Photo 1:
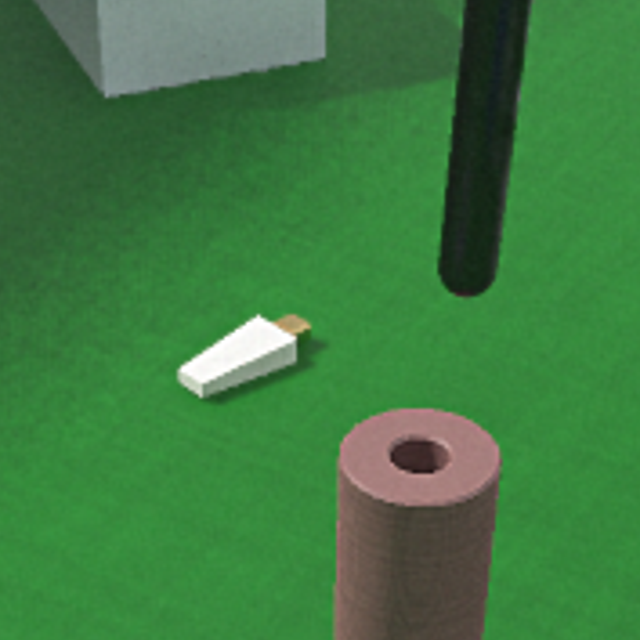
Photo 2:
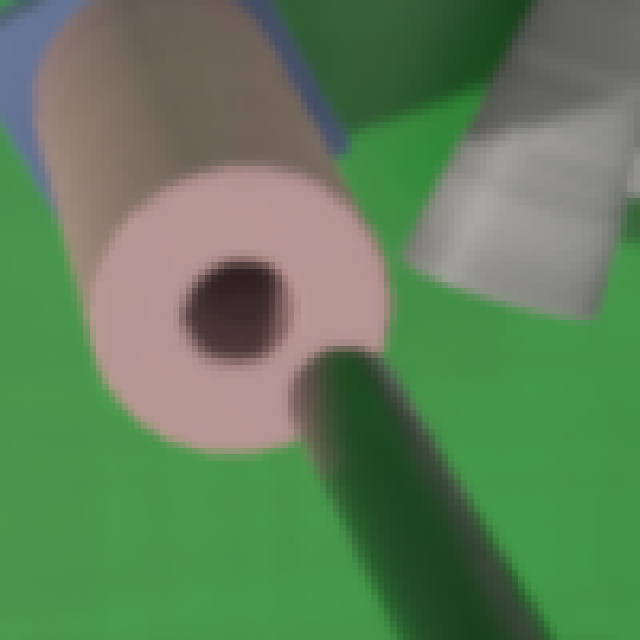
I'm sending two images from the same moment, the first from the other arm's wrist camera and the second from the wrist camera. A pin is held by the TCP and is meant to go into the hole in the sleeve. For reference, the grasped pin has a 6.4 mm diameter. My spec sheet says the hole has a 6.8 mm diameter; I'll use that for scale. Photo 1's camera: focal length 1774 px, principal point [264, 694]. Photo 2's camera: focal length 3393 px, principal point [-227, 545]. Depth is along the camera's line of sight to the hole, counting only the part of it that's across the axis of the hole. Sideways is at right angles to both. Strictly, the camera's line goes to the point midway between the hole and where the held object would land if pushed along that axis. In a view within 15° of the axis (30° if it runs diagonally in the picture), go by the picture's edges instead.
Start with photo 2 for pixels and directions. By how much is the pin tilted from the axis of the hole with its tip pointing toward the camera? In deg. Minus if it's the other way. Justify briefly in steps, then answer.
Tip at [336, 384]
30 mm back along its center line: [442, 579]
If it were straight, that would be at [432, 599]
The difference has a component of 14.1 px toward the camera
At about 19.03 px/mm, that's 14.1 / 19.03 = 0.7 mm
Its back end leans asin(0.7 / 30) = 1° that way, so its tip points away from the camera
Answer: -1
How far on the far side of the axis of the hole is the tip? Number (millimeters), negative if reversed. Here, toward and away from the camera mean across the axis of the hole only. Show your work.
Photo 2: tip at [336, 384], hole at [242, 313]
Photo 1: tip at [464, 293], hole at [420, 453]
Let g be the gap along the axis, d the offset away from photo 2's camera, and s the offset to the right in photo 2
s ≈ 3.4 mm
In photo 2 it looks 5.6 mm out along the axis: 0.35 g + 0.94 d - 0.02 s = 5.6
In photo 1 it looks 17.1 mm out along the axis: 0.81 g - 0.59 d - 0.07 s = 17.1
Solving: g = 20.3 mm, d = -1.5 mm
Answer: -1.5
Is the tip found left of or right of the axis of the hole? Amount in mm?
3.4 mm right
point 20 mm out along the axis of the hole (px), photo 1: [430, 301]
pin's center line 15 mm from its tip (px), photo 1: [480, 161]
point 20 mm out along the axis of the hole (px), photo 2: [287, 428]
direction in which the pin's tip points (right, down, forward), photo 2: [-0.01, -0.35, 0.94]
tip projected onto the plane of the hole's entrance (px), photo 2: [284, 270]
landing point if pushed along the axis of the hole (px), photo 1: [451, 449]
